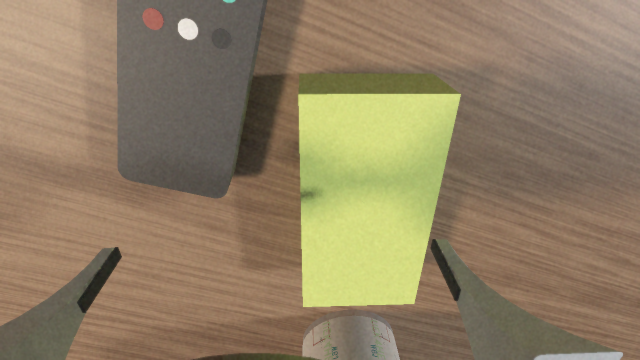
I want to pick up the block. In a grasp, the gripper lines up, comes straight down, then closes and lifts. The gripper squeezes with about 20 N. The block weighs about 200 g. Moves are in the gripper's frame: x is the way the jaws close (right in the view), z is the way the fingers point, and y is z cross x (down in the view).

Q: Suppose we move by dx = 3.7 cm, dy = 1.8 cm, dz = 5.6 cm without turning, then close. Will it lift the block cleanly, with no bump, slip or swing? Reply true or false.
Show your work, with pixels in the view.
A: Open fingertips: (256, 200) and (460, 195)
Their height above the table: 1.1 cm
Way in: clear.
The fingers overlap it by 2.1 cm from their tips.
Width at the pads: 5.9 cm
Once gripped, the pads press on it head-on.
Weight: about 200 g
Center of mass: (362, 200), 0.2 cm horizontally from the middle of where it's gripped
The pads can hold that.
Answer: true
